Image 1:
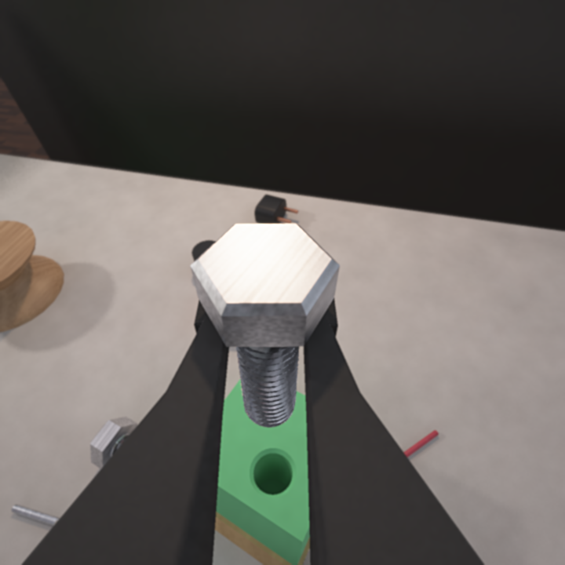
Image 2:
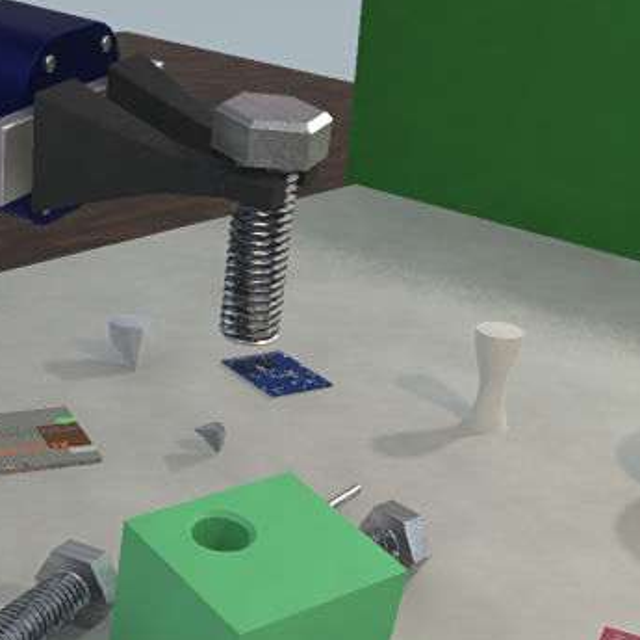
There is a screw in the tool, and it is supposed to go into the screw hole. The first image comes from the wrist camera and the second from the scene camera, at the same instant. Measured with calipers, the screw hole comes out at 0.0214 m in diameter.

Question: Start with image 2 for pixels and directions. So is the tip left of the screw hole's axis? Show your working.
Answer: Tip at (248, 333), screw hole at (221, 530)
Gap along the axis ≈ 77.7 mm
Pushed straight in, it lands at (217, 526)
Its miss has a component of 5.1 px left
Scale that way ≈ 2.81 px/mm
Offset = 5.1 / 2.81 = 1.8 mm
Answer: Yes
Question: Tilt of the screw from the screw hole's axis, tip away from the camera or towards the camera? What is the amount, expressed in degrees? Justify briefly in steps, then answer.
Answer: Tip at (248, 333)
50 mm back along its center line: (265, 187)
If it were straight, that would be at (272, 190)
The difference has a component of 1.5 px away from the camera
At about 1.17 px/mm, that's 1.5 / 1.17 = 1.3 mm
Its back end leans asin(1.3 / 50) = 1° that way, so its tip points towards the camera
Answer: 1° towards
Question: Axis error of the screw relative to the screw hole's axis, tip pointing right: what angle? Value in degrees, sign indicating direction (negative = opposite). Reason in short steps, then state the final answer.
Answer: Tip at (248, 333)
50 mm back along its center line: (265, 187)
If it were straight, that would be at (272, 190)
The difference has a component of 7.1 px left
At about 3.26 px/mm, that's 7.1 / 3.26 = 2.2 mm
Its back end leans asin(2.2 / 50) = 3° that way, so its tip points right
Answer: 3
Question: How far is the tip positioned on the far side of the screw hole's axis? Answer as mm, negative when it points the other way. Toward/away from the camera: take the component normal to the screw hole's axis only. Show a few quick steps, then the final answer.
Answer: Image 2: tip at (248, 333), screw hole at (221, 530)
Image 1: tip at (269, 403), screw hole at (273, 471)
Let g be the gap along the axis, d the offset away from image 2's camera, and s the offset to the right in image 2
s ≈ -1.8 mm
In image 2 it looks 64.7 mm out along the axis: 0.82 g + 0.58 d = 64.7
In image 1 it looks -1.4 mm across the axis (right is positive): -0.94 d - 0.33 s = -1.4
Solving: g = 77.4 mm, d = 2.1 mm
Answer: 2.1
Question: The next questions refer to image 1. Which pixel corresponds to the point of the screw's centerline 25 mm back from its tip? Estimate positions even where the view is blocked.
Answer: (268, 369)
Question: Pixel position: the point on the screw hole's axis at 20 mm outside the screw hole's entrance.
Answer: (273, 456)
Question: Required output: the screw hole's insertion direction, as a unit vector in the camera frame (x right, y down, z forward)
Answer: [-0.01, 0.73, 0.69]
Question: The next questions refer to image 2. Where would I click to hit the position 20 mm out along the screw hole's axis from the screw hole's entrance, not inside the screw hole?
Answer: (229, 483)
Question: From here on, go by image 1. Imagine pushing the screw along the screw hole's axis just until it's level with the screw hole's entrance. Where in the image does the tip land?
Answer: (270, 476)
